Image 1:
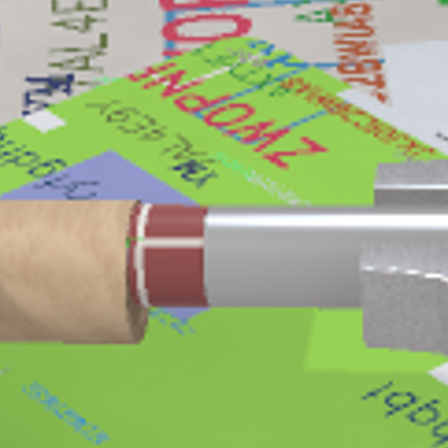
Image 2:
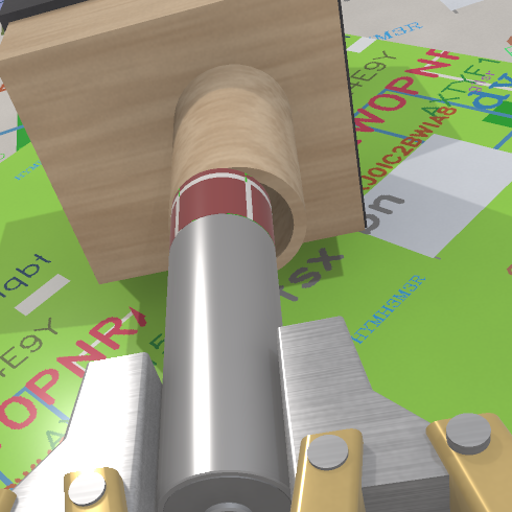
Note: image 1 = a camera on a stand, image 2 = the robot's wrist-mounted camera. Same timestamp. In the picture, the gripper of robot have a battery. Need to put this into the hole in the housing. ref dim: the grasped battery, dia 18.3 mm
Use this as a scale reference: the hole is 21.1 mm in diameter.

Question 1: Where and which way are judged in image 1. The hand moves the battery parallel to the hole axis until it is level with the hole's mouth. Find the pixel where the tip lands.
(134, 255)

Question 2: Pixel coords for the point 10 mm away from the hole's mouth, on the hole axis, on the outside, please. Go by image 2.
(238, 262)

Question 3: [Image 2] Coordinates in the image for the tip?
(221, 211)

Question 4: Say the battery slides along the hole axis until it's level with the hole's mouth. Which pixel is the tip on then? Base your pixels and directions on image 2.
(221, 210)

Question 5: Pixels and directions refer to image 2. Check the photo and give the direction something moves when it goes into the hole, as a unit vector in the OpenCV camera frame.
[0.00, -0.76, 0.65]

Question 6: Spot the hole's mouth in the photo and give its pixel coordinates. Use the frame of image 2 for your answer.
(237, 228)

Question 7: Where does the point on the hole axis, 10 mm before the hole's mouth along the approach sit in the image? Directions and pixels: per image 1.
(193, 272)

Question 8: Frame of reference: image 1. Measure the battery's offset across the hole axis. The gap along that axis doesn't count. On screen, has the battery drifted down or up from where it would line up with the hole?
Up

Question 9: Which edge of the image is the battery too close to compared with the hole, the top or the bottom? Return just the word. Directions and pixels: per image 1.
top

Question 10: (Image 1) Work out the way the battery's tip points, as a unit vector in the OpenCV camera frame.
[-1.00, -0.01, 0.08]

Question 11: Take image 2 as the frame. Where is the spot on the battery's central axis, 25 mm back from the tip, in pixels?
(223, 302)

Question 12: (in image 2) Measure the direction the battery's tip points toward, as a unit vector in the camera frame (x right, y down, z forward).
[0.00, -0.76, 0.65]

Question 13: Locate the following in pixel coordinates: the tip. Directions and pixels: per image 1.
(135, 255)

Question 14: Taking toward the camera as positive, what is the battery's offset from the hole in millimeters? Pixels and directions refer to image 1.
4 mm

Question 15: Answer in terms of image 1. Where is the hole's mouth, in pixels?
(138, 271)
